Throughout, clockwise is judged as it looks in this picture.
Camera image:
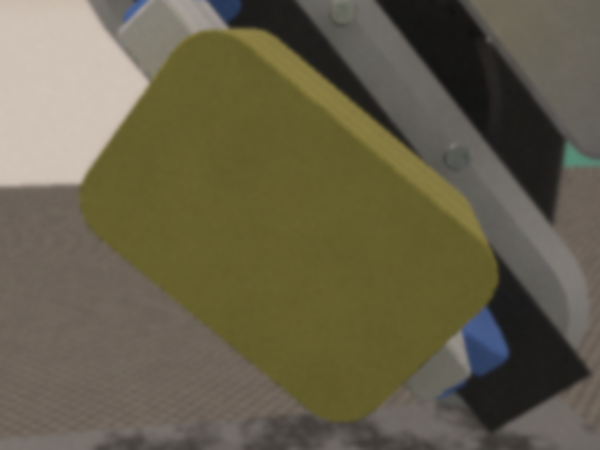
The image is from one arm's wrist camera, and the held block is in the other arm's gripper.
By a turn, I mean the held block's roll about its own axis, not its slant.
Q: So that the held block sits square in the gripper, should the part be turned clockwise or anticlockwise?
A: Clockwise
